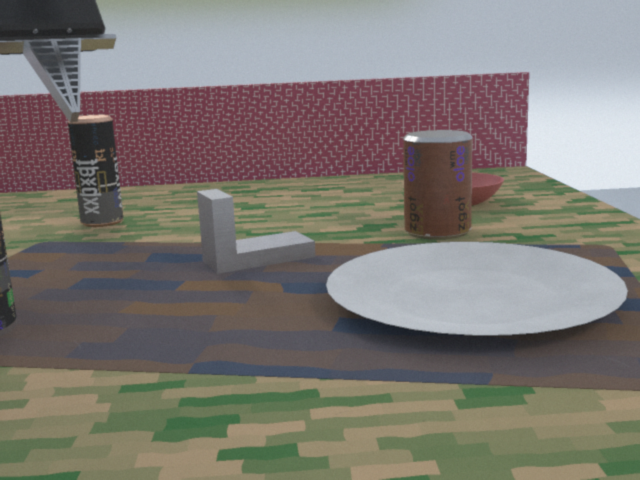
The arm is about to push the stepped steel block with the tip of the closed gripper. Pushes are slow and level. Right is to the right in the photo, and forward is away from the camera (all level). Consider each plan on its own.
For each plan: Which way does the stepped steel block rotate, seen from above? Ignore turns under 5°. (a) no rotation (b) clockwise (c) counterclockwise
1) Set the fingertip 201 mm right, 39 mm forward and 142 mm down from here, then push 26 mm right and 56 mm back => b
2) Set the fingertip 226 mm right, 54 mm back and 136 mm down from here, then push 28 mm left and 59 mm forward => c
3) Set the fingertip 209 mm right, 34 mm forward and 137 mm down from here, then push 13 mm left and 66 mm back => b
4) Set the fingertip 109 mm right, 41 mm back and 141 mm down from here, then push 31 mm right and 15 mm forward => b
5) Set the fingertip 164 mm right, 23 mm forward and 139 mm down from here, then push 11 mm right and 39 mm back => b
